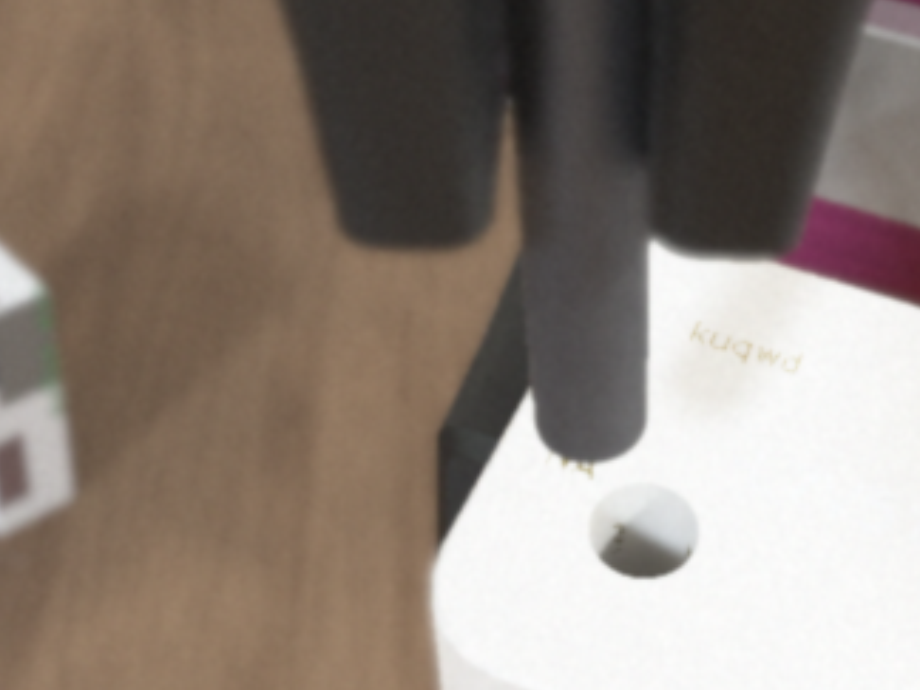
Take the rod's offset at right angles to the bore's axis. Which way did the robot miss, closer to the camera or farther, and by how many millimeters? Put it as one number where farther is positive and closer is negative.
-2.1 mm

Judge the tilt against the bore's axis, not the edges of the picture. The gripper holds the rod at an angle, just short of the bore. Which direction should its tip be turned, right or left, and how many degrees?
Left, 2 degrees

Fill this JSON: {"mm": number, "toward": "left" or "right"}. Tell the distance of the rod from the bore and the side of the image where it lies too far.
{"mm": 3.0, "toward": "left"}

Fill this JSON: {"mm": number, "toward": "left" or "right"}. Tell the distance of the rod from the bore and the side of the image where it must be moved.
{"mm": 3.0, "toward": "right"}

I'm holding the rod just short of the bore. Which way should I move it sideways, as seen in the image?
Right.
